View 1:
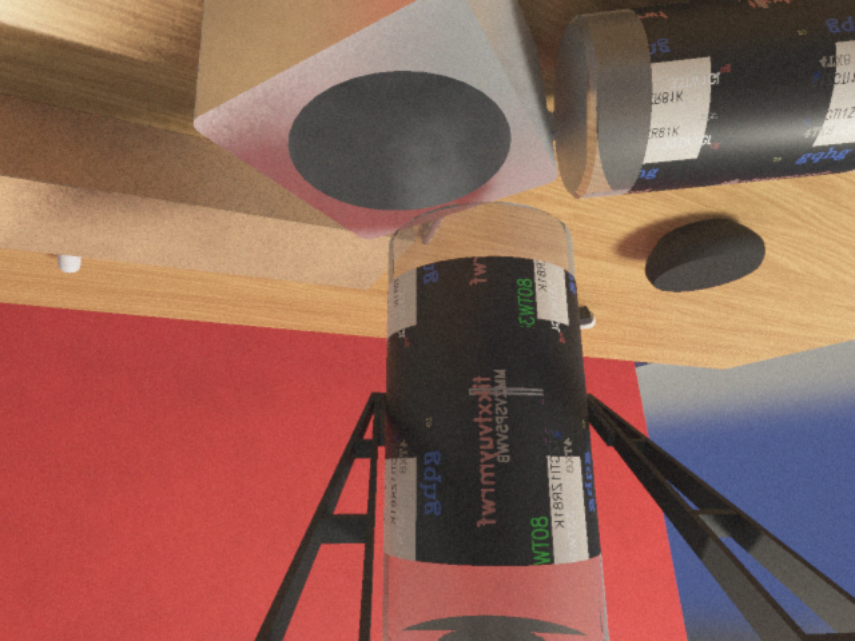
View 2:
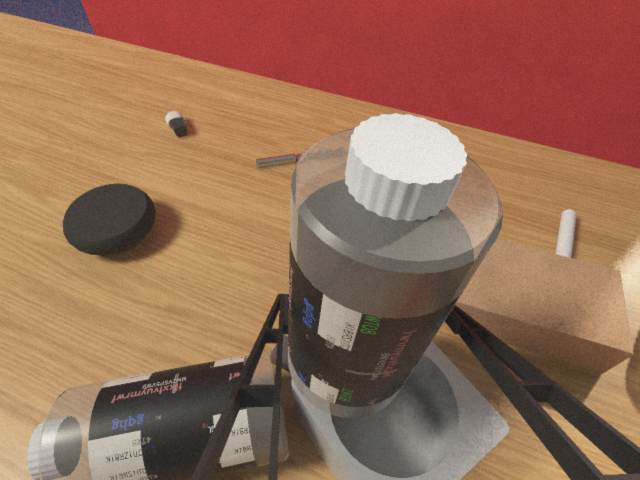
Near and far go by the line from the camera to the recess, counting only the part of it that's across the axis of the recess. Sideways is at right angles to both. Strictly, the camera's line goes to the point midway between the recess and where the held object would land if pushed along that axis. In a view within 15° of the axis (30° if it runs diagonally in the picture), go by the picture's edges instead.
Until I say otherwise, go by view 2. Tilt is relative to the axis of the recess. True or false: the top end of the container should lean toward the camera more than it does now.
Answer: True

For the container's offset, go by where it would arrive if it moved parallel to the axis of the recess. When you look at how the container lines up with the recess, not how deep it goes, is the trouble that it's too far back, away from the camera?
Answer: Yes

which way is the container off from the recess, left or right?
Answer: left

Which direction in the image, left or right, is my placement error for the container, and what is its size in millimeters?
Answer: Left, 29.1 mm

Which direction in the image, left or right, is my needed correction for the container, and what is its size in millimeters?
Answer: Right, 29.1 mm

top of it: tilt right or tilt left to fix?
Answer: left
